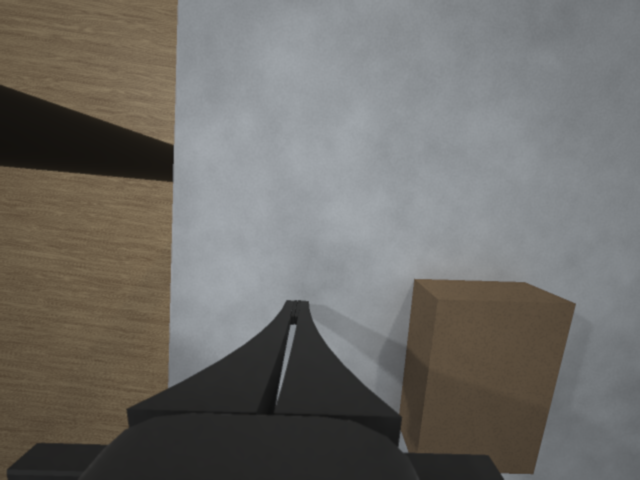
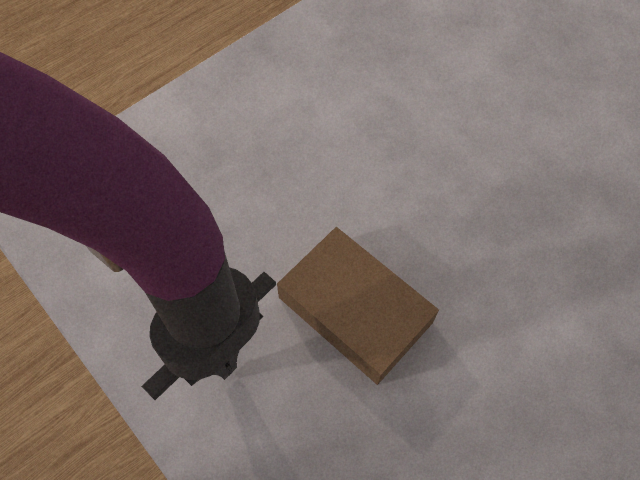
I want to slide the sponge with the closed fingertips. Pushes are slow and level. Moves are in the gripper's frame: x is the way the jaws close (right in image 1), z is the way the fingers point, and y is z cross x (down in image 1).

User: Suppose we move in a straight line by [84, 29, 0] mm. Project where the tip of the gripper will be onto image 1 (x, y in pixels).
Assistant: [441, 353]

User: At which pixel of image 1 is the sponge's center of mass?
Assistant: [471, 373]

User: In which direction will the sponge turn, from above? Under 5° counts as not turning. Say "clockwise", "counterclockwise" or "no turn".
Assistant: no turn
